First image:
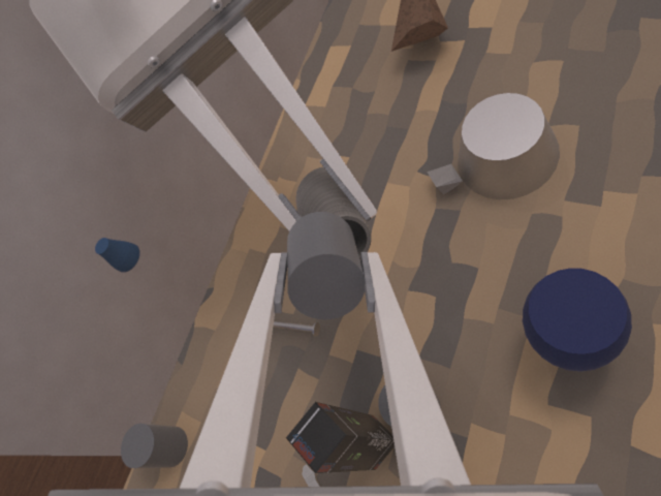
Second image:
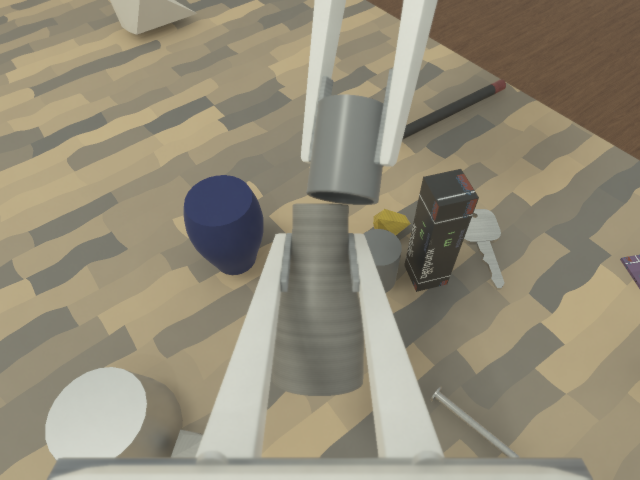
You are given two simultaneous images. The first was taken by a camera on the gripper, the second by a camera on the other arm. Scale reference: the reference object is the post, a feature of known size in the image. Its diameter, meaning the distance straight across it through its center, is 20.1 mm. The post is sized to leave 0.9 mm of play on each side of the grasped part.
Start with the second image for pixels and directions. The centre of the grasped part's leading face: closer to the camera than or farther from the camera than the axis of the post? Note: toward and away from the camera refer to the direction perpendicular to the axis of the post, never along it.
closer

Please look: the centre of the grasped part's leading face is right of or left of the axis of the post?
right

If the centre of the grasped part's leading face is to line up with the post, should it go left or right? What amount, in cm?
left, 0.75 cm

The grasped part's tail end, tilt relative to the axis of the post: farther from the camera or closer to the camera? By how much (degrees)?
farther, 6°

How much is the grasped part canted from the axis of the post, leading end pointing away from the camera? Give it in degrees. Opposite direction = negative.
-6

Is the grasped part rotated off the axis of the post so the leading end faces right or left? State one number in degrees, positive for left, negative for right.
6

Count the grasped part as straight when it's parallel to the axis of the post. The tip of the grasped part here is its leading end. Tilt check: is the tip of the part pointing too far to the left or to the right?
left
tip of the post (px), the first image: (345, 240)
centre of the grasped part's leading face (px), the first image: (320, 241)
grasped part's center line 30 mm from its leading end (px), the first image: (326, 285)
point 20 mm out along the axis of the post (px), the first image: (353, 259)
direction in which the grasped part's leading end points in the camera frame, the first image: [-0.08, -0.48, 0.87]
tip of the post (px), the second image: (320, 204)
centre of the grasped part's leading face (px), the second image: (342, 198)
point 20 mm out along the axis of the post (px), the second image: (321, 148)
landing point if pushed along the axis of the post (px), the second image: (342, 204)
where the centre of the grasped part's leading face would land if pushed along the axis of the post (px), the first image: (320, 239)

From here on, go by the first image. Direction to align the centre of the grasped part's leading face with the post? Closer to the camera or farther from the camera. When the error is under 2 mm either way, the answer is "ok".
farther

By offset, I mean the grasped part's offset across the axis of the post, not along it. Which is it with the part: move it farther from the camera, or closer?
Move it farther from the camera, 3.5 mm.
